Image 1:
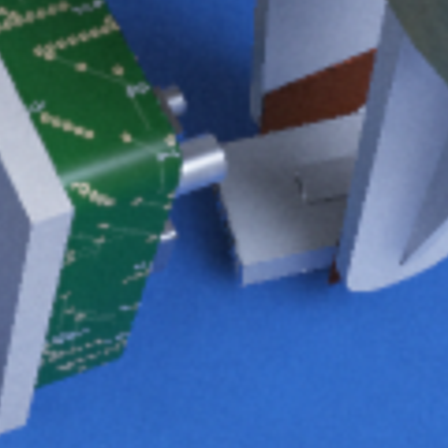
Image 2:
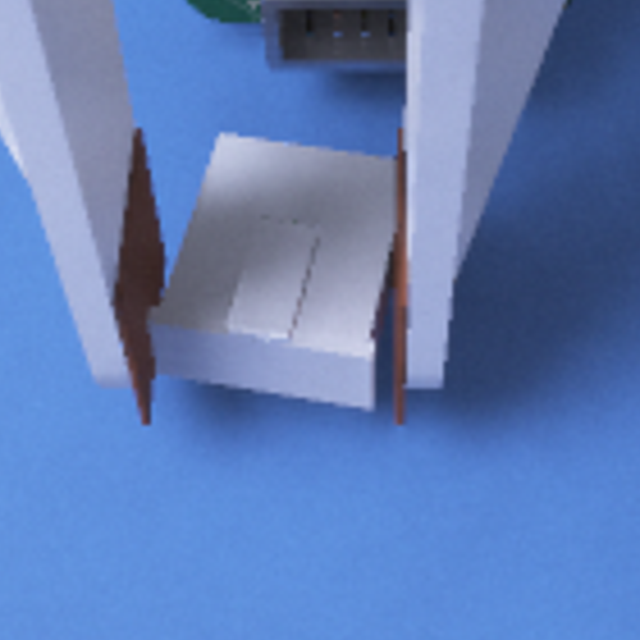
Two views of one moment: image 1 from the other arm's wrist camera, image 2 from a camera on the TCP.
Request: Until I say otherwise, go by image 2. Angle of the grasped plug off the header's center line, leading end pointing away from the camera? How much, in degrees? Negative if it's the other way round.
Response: +9
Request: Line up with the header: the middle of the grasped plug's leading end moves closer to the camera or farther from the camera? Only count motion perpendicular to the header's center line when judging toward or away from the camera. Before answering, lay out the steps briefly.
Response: Image 2: leading end at (316, 171), header at (377, 36)
Image 1: leading end at (223, 216), header at (137, 187)
Let g be the gap along the axis, d the offset away from image 2's camera, and s the offset to the right in image 2
s ≈ -6.7 mm
In image 2 it looks 14.5 mm out along the axis: 0.79 g + 0.61 d + 0.02 s = 14.5
In image 1 it looks 11.3 mm out along the axis: 0.95 g - 0.28 d - 0.13 s = 11.3
Solving: g = 13.1 mm, d = 7.1 mm
Answer: closer
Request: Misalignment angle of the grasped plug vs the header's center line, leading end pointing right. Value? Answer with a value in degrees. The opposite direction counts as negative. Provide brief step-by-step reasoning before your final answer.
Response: Leading end at (316, 171)
20 mm back along its center line: (274, 316)
If it were straight, that would be at (313, 335)
The difference has a component of 38.1 px left
At about 9.76 px/mm, that's 38.1 / 9.76 = 3.9 mm
Its back end leans asin(3.9 / 20) = 11° that way, so its leading end points right
Answer: +11
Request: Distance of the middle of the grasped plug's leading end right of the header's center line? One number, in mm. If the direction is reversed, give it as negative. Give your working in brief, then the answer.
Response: Leading end at (316, 171), header at (377, 36)
Gap along the axis ≈ 13.1 mm
Pushed straight in, it lands at (317, 74)
Its miss has a component of 59.8 px left
Scale that way ≈ 8.96 px/mm
Offset = 59.8 / 8.96 = 6.7 mm
Answer: -6.7
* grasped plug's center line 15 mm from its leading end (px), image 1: (317, 195)
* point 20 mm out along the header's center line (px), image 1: (252, 147)
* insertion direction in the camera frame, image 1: [-0.94, 0.32, -0.15]
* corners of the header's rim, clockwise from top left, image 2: (276, 10), (479, 9), (473, 62), (281, 62)
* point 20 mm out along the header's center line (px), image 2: (378, 192)
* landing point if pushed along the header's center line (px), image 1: (149, 242)
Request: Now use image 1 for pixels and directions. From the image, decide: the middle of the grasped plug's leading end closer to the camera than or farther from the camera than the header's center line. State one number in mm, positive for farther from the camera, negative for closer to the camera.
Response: +3.7
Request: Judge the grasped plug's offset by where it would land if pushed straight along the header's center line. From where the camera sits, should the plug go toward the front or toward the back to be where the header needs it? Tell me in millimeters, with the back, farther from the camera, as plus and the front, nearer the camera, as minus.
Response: -3.7 mm
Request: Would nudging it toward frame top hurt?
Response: No
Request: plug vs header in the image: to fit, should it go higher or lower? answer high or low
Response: high
